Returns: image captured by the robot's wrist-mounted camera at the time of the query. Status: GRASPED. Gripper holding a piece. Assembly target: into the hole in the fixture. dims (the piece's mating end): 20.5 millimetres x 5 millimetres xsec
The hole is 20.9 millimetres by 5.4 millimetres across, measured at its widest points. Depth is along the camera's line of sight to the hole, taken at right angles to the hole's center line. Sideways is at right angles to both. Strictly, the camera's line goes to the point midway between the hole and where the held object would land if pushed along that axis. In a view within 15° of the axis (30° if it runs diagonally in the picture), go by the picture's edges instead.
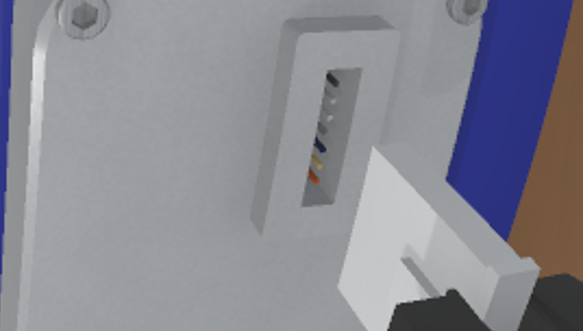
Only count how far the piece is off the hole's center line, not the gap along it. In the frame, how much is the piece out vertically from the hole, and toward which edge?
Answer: 2.6 mm, toward the bottom edge
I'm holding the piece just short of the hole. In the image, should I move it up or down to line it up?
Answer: up
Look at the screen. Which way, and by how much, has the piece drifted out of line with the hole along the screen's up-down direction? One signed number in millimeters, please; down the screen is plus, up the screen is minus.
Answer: +2.6 mm
